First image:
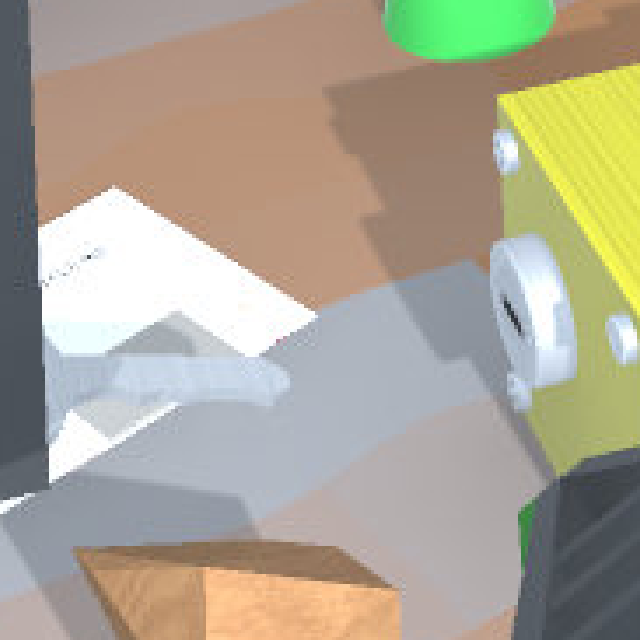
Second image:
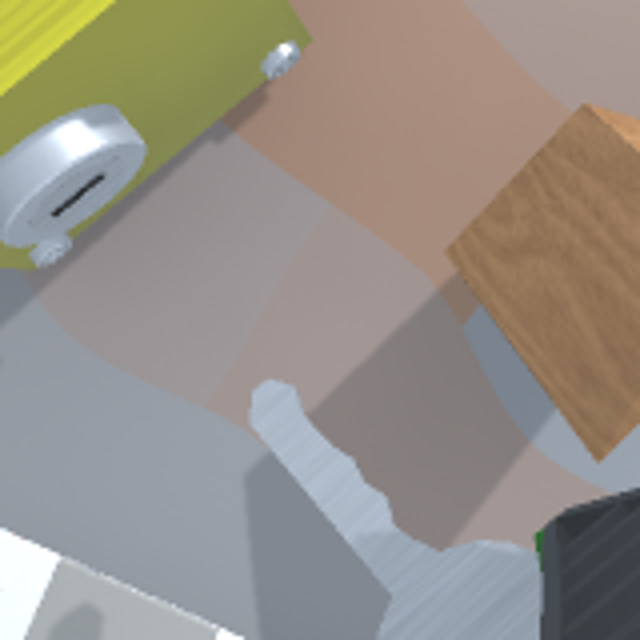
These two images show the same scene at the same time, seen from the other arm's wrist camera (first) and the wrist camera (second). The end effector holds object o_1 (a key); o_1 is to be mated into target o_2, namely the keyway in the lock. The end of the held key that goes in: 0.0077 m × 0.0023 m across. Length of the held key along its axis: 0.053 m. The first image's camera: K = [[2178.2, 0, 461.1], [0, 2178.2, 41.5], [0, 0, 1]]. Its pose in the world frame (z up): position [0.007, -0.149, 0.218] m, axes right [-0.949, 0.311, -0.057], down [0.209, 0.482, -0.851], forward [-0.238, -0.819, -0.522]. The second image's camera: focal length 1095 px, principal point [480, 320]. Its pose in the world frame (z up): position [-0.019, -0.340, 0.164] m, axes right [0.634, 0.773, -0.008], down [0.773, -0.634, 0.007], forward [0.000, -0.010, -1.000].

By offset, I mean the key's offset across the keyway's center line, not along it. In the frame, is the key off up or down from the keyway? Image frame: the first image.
down
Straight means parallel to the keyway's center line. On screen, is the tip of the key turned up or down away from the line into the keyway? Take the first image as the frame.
down
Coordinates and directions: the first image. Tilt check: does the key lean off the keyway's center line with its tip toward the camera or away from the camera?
Away
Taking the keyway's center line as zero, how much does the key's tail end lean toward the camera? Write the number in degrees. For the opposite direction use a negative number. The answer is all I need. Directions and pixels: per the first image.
18.1
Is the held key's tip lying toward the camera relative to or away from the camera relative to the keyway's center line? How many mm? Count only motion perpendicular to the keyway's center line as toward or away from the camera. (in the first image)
Toward, 2.2 mm
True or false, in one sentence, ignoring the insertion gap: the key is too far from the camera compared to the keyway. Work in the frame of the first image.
False, it is not too far from the camera.
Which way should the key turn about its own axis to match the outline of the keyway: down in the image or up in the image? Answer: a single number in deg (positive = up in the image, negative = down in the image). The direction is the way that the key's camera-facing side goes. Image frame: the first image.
11.8
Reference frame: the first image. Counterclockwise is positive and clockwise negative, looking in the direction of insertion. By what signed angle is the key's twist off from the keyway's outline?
-11.8°
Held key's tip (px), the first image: [286, 384]
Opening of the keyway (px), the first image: [512, 315]
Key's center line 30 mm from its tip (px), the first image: [64, 384]
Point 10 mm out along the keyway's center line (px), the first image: [441, 333]
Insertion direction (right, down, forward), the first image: [0.95, -0.21, 0.24]
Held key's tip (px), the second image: [263, 388]
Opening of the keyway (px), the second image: [77, 195]
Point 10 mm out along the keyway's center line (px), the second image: [130, 259]
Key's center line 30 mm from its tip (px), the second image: [421, 574]
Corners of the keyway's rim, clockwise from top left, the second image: [47, 215], [99, 172], [107, 175], [56, 217]
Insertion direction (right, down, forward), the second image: [-0.63, -0.77, 0.00]
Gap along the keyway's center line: 32.1 mm
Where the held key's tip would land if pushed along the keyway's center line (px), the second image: [93, 181]
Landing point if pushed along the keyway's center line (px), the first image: [518, 325]
